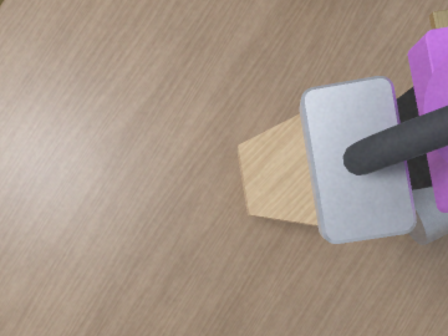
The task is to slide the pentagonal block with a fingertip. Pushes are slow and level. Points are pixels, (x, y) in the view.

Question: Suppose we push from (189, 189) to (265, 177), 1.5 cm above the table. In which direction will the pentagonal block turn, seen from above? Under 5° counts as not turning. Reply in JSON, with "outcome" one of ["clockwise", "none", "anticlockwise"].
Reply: {"outcome": "none"}
